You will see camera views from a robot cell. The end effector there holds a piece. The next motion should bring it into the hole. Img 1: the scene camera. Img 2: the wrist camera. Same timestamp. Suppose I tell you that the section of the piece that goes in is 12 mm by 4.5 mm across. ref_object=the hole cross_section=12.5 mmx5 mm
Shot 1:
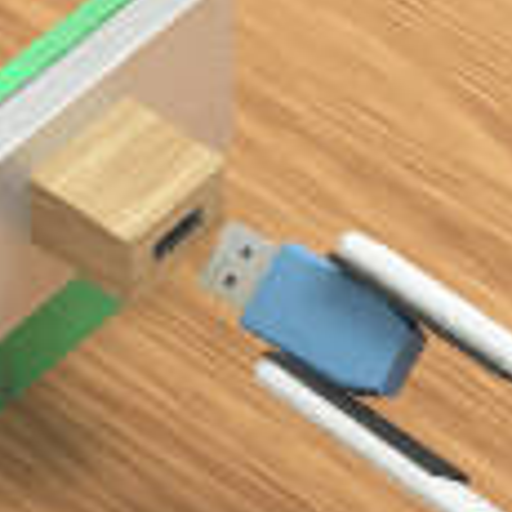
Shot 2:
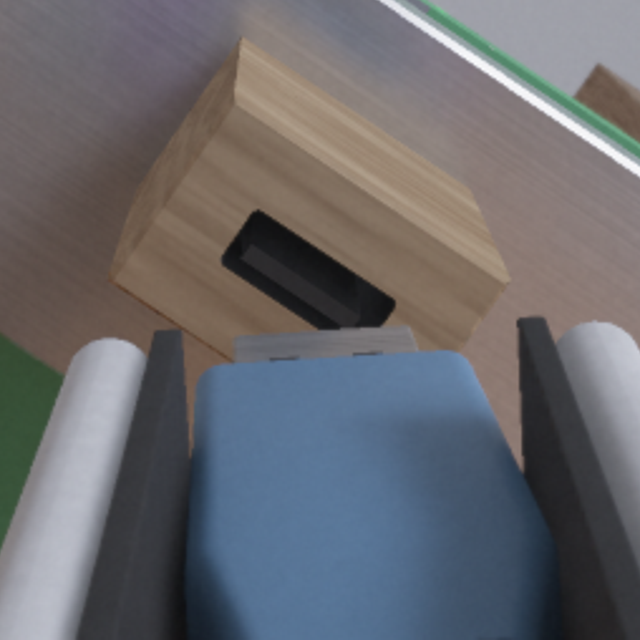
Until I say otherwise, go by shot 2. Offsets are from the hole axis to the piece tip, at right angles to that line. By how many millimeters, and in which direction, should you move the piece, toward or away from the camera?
3.0 mm toward the camera
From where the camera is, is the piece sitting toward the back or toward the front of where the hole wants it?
back
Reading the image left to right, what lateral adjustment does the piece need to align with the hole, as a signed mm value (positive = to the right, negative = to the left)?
-0.6 mm
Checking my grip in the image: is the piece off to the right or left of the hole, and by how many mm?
Right, 0.6 mm
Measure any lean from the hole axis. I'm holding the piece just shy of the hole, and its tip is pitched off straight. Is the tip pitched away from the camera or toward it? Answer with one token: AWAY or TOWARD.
AWAY
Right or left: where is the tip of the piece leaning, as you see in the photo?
left
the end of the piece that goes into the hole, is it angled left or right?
left
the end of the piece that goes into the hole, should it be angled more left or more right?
right
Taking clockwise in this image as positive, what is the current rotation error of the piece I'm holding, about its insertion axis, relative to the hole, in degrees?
-37°
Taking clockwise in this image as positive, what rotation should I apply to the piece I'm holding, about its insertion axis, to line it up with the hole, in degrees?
+37°
